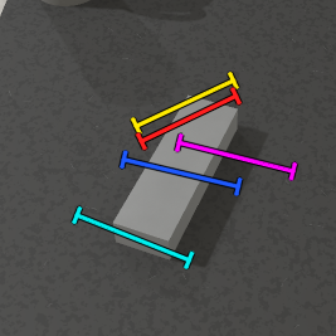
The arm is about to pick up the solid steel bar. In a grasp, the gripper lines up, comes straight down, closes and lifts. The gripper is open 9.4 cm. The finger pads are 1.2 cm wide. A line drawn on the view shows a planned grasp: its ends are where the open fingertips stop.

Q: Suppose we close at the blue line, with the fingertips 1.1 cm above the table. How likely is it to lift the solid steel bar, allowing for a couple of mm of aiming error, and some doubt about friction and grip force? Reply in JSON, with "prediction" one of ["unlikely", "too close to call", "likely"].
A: {"prediction": "likely"}
